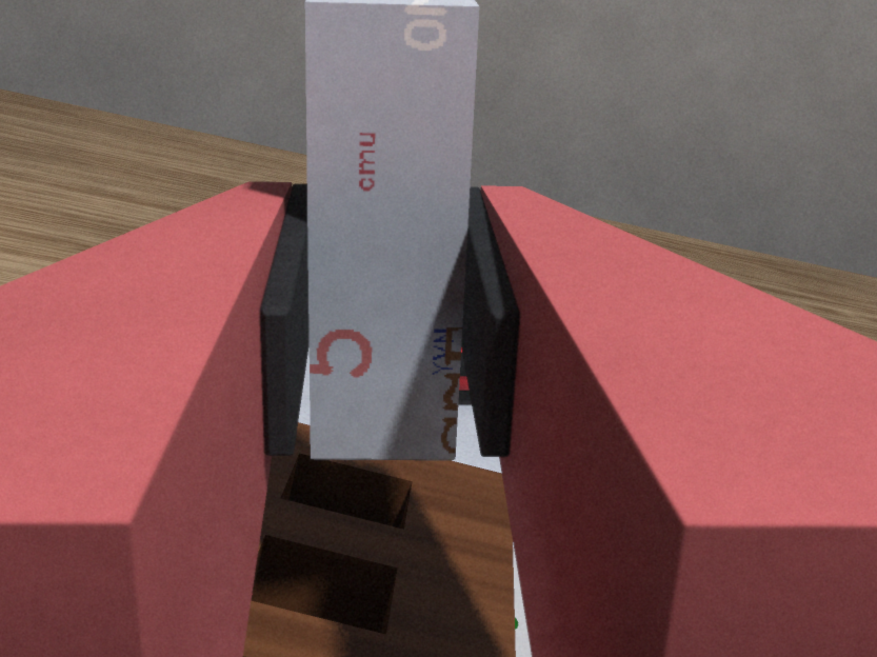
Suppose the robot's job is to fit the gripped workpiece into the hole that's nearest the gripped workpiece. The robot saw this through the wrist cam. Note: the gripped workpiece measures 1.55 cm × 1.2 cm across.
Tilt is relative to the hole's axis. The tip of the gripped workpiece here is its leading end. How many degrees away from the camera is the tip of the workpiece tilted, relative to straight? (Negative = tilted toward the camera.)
5°
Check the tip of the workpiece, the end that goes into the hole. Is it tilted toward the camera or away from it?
Away from it
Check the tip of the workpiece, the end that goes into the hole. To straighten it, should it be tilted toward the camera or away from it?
Toward the camera
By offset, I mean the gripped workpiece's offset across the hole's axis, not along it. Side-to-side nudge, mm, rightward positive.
-2.6 mm
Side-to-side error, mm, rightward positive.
2.6 mm
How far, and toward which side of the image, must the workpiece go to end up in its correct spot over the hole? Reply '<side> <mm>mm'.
left 2.6mm
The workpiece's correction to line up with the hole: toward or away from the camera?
Toward
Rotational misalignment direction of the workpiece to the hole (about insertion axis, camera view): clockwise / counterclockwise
counterclockwise
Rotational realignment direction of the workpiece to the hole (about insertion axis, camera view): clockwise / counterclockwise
clockwise
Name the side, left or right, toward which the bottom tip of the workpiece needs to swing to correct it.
left
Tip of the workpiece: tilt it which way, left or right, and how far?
11° to the left
